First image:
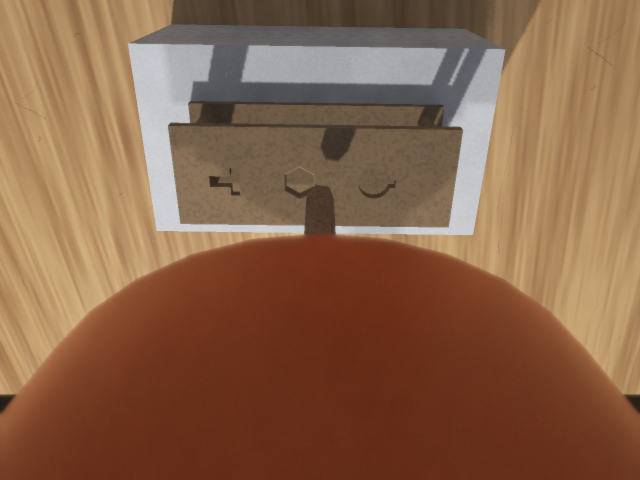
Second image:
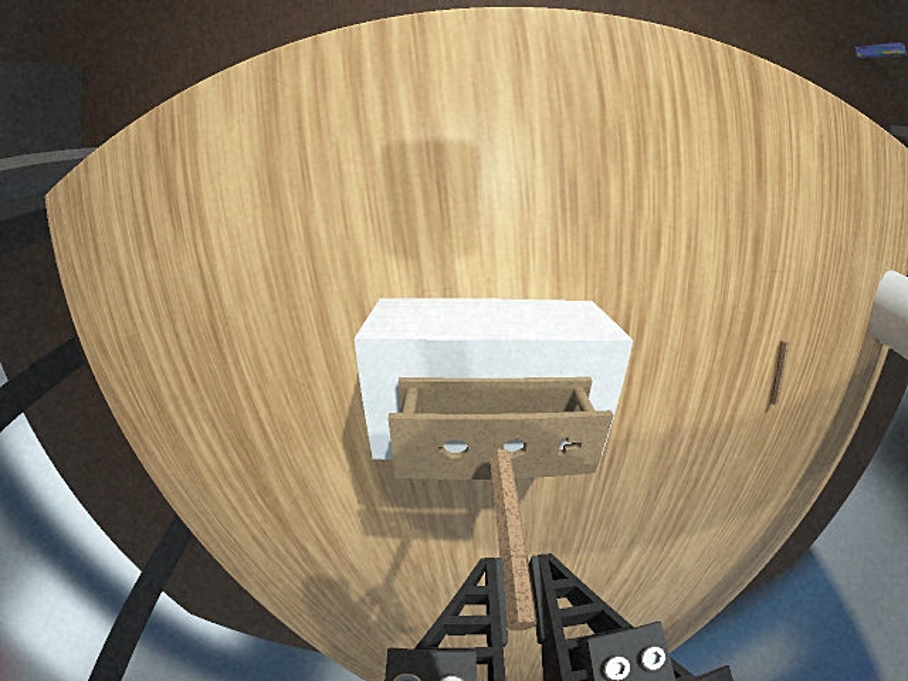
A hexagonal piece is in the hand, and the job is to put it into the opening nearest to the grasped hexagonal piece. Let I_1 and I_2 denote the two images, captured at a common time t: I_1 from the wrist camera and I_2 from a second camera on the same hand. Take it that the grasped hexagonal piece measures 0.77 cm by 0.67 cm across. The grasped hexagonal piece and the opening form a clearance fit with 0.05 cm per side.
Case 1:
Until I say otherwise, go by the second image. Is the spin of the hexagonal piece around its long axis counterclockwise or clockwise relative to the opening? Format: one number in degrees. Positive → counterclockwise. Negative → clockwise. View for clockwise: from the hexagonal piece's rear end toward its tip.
20
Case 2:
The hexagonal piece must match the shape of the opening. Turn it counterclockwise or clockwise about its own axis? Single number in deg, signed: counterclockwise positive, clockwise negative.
-20
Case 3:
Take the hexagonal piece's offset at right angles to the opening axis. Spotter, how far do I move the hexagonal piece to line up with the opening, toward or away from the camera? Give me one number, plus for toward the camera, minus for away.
-2.9 mm
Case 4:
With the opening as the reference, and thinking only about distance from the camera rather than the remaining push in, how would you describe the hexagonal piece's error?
Closer to the camera than the target
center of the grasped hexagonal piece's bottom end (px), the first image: [320, 196]
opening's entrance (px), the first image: [299, 182]
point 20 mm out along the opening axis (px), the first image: [296, 213]
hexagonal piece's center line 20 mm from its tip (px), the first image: [320, 229]
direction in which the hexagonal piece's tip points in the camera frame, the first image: [0.00, -0.48, 0.88]
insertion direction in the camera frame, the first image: [0.00, -0.48, 0.88]
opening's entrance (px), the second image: [514, 448]
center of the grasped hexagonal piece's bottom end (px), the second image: [500, 456]
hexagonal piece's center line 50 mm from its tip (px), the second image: [517, 587]
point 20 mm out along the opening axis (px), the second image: [522, 489]
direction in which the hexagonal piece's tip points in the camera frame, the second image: [0.01, -0.42, 0.91]
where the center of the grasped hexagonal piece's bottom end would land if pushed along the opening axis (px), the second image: [498, 445]
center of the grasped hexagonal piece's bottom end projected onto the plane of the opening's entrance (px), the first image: [320, 188]
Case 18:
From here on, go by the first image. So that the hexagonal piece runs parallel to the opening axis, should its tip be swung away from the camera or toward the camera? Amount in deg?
0°
